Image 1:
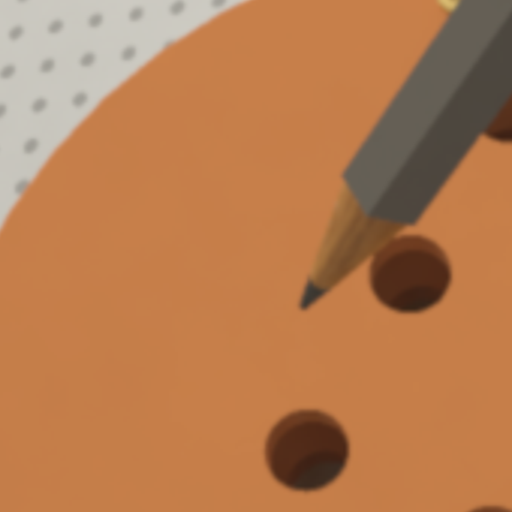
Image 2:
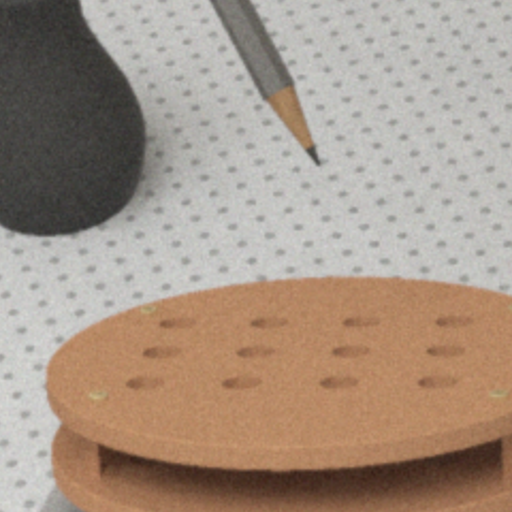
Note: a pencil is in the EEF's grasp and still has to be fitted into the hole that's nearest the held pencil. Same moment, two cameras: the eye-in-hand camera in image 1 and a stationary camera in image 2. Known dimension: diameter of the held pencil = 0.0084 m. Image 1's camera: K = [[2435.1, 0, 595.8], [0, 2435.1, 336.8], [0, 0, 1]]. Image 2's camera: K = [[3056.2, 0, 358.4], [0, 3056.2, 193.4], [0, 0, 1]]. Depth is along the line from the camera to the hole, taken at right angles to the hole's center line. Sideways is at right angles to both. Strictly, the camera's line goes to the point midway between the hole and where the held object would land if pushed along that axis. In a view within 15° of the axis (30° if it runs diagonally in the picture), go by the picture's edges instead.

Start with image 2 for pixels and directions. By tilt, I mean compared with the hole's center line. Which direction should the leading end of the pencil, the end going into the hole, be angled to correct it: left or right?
left

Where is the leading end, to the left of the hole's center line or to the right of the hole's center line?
left

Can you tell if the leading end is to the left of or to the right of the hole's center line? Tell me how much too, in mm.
2 mm left

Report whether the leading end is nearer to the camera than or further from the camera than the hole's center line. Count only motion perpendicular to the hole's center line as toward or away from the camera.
further

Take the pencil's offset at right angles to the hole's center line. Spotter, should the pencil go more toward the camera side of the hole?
Yes

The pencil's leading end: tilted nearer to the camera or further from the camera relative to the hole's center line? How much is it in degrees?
21.3 deg nearer

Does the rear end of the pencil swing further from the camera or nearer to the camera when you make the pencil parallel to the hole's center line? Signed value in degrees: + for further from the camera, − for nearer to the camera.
-21.3
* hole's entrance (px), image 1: (306, 450)
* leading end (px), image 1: (303, 306)
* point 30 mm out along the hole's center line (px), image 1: (271, 374)
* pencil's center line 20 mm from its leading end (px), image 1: (394, 177)
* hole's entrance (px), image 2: (339, 382)
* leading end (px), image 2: (319, 165)
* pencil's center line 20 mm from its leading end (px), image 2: (277, 88)
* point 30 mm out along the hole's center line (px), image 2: (333, 256)
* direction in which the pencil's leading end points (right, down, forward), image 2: [0.47, 0.88, -0.09]
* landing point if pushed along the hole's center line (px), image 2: (329, 376)
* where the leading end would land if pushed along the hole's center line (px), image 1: (357, 445)
